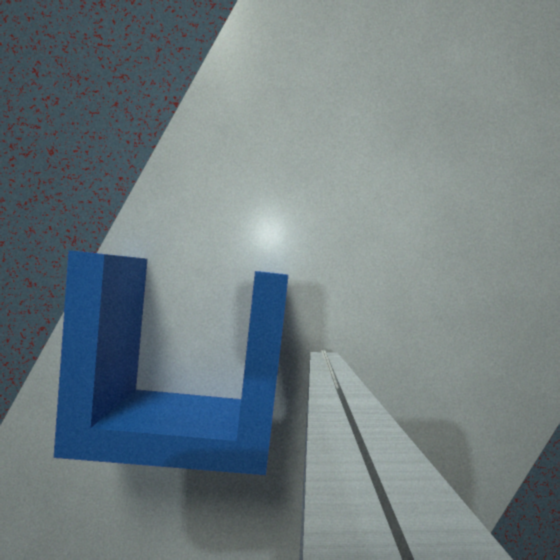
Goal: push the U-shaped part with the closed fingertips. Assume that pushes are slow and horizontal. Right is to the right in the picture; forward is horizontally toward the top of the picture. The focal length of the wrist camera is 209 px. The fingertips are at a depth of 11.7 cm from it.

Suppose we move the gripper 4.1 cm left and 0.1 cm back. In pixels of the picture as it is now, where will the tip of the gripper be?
(248, 363)

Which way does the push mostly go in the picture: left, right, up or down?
left

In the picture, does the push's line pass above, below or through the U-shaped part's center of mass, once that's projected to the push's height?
Through it

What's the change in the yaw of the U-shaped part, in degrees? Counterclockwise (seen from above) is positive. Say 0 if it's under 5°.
0

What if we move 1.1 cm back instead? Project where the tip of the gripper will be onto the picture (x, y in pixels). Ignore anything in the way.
(321, 381)

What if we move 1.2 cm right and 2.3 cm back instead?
(343, 401)

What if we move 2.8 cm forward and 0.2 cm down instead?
(321, 311)

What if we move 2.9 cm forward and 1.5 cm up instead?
(329, 315)
